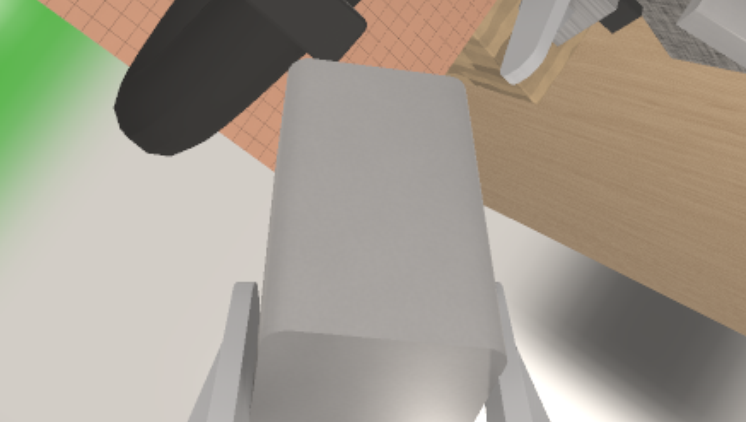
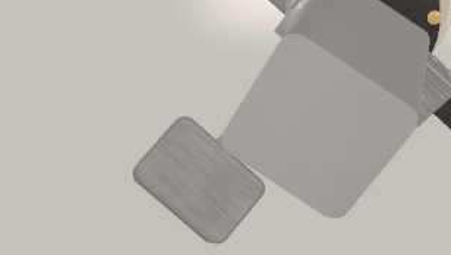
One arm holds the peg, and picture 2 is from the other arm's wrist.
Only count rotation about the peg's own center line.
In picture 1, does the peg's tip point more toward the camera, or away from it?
away

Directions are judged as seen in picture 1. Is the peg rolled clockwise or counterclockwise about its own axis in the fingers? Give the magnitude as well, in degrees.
clockwise, 9°

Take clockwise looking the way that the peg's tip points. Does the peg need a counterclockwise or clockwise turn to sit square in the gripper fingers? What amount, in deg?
counterclockwise, 9°

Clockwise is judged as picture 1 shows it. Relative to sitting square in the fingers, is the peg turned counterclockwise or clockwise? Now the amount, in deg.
clockwise, 9°

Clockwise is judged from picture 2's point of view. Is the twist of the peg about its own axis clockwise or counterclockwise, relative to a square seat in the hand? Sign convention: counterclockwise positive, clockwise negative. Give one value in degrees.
9
